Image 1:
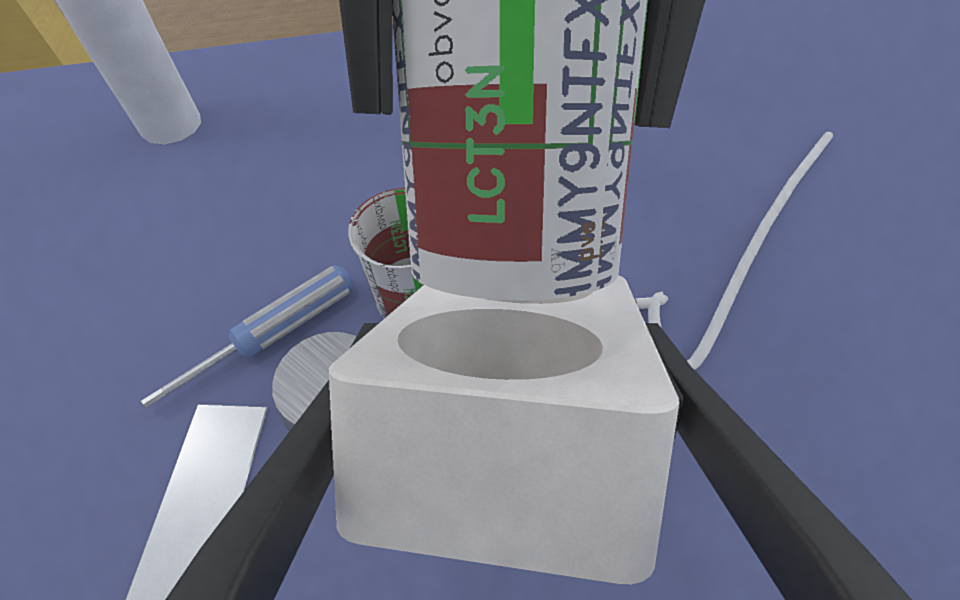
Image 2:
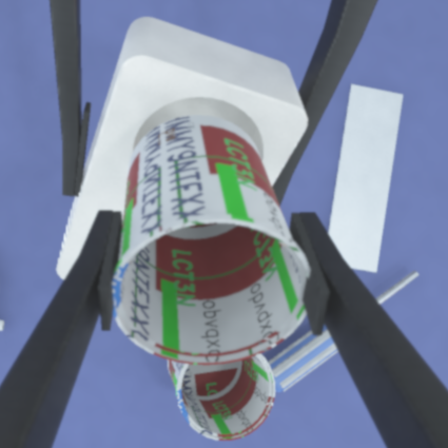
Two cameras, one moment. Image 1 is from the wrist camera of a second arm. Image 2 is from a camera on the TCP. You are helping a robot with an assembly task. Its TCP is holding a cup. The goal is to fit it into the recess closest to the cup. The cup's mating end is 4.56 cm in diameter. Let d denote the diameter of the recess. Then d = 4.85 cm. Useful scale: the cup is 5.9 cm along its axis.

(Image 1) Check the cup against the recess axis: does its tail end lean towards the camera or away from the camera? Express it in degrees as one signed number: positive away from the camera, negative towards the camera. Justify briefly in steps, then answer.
If it were straight, the cup would be seen about 78° from end-on
It's seen about 75° from end-on
Its tail end leans 78 - 75 = 3° towards the camera, so its leading end points away from the camera
So: -3

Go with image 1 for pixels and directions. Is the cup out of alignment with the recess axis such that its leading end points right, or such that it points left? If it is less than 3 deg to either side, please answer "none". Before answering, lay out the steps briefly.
Leading end at [514, 267]
50 mm back along its center line: [517, 17]
If it were straight, that would be at [526, 20]
The difference has a component of 9.1 px left
At about 5.12 px/mm, that's 9.1 / 5.12 = 1.8 mm
Its tail end leans asin(1.8 / 50) = 2° that way, so its leading end points right
So: none

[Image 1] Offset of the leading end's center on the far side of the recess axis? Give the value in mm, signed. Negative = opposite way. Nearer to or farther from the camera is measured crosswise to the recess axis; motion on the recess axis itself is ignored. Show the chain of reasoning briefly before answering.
Image 1: leading end at [514, 267], recess at [499, 337]
Image 2: leading end at [194, 175], recess at [197, 156]
Let g be the gap along the axis, d the offset away from image 1's camera, and s the offset to the right in image 1
s ≈ 2.5 mm
In image 1 it looks 15.8 mm out along the axis: 0.94 g + 0.34 d = 15.8
In image 2 it looks 6.5 mm out along the axis: 0.55 g + 0.8 d - 0.25 s = 6.5
Solving: g = 18.1 mm, d = -3.5 mm
So: -3.5

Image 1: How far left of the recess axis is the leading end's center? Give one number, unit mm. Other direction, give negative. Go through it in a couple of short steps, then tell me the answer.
Leading end at [514, 267], recess at [499, 337]
Gap along the axis ≈ 18.0 mm
Pushed straight in, it lands at [510, 343]
Its miss has a component of 10.6 px right
Scale that way ≈ 4.23 px/mm
Offset = 10.6 / 4.23 = 2.5 mm
So: -2.5

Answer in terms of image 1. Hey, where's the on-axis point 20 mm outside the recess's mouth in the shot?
[503, 255]

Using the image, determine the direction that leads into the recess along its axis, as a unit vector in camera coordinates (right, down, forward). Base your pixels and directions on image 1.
[-0.03, 0.96, 0.27]

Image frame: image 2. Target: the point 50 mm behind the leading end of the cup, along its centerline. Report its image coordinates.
[207, 276]

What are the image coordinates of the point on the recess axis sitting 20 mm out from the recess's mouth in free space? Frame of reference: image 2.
[199, 188]

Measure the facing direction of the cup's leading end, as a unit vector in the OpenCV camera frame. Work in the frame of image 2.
[0.00, -0.57, 0.82]

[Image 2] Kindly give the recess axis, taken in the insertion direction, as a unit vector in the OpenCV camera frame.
[0.05, -0.61, 0.79]

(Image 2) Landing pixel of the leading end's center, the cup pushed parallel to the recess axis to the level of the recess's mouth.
[193, 147]
